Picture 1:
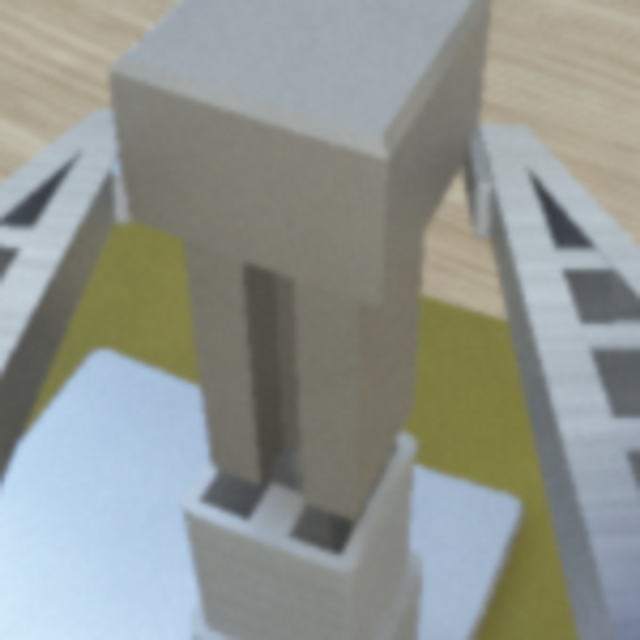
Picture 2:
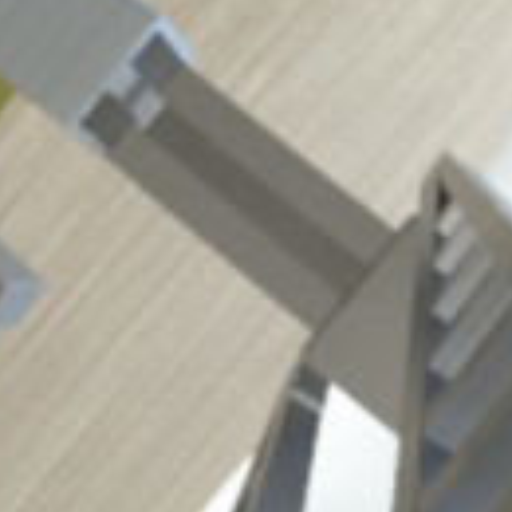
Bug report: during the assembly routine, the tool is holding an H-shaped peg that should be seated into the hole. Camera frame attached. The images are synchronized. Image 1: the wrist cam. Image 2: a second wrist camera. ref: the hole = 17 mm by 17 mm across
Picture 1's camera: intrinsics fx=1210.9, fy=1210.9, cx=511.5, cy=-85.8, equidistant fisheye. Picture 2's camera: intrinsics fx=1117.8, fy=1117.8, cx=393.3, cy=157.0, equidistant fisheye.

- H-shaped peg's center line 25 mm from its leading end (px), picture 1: (310, 289)
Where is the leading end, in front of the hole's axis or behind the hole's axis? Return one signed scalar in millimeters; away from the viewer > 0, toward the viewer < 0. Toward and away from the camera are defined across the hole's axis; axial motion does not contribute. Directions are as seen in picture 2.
1
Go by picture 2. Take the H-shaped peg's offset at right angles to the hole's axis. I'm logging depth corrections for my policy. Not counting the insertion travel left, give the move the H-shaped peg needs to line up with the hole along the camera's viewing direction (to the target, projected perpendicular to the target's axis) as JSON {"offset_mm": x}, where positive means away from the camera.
{"offset_mm": -1}
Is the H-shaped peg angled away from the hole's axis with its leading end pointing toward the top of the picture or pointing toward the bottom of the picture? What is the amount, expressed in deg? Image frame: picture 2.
0°
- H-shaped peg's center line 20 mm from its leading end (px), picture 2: (260, 207)
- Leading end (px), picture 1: (314, 442)
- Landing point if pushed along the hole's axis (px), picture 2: (132, 102)
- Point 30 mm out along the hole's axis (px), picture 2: (295, 222)
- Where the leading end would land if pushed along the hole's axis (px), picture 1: (315, 466)
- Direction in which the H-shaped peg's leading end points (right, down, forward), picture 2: [-0.77, -0.60, 0.21]
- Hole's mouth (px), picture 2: (134, 93)
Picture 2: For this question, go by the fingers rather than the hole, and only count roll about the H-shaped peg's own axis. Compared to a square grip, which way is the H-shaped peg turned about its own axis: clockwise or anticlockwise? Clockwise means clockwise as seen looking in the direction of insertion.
Clockwise
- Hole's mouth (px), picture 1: (300, 473)
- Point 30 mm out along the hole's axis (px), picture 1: (293, 290)
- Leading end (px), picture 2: (155, 121)
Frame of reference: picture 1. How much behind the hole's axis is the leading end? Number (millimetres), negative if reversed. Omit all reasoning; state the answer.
1
